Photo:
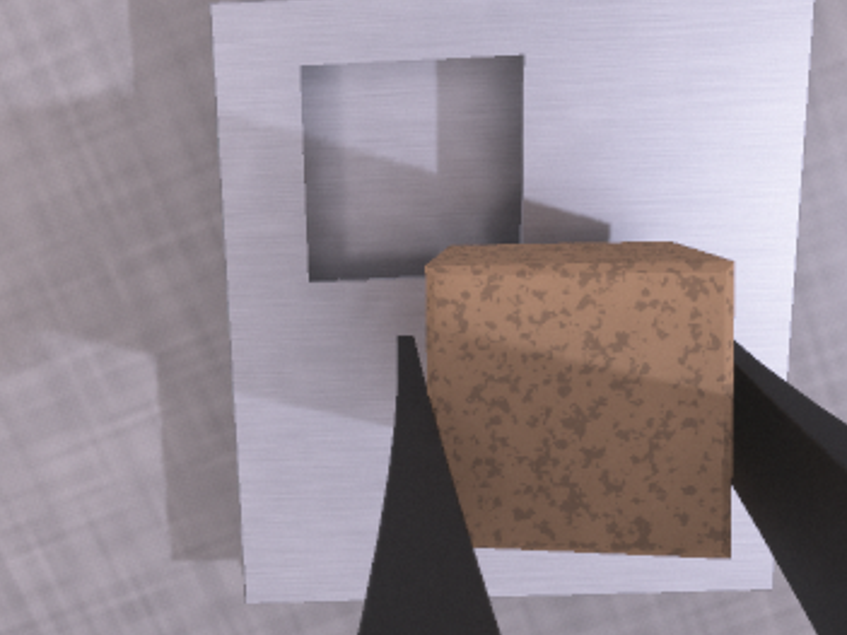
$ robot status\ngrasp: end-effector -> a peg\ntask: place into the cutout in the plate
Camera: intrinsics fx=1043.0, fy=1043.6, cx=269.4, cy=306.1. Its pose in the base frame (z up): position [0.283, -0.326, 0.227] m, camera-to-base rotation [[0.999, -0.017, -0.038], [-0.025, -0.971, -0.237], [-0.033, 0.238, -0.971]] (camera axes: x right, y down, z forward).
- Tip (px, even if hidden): (557, 347)
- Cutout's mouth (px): (413, 172)
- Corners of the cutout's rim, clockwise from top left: (299, 65), (524, 54), (522, 274), (308, 283)
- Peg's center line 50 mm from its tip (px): (573, 404)
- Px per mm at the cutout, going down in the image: 5.8
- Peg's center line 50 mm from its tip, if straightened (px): (650, 456)
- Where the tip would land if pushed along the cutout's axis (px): (549, 338)

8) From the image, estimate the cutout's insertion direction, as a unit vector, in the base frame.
[0.00, 0.00, -1.00]

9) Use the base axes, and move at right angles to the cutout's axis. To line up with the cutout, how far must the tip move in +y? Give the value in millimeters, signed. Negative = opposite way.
30

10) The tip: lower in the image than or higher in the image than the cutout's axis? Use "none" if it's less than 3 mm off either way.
Lower

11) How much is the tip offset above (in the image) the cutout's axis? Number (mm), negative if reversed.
-30

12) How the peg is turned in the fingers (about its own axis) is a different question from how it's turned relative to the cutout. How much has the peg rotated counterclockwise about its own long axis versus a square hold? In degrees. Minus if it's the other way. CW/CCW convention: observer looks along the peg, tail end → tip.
-1

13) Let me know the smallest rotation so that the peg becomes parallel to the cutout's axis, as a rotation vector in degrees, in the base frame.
[8, 11, 0]

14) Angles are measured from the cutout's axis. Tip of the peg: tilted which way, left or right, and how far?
11° to the right

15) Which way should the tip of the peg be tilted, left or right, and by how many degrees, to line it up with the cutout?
Left, 11 degrees

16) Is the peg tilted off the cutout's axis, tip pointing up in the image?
No

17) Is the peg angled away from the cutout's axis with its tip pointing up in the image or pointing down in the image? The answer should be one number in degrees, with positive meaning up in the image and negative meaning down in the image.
-7

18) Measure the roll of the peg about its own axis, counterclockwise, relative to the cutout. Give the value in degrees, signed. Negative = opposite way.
0
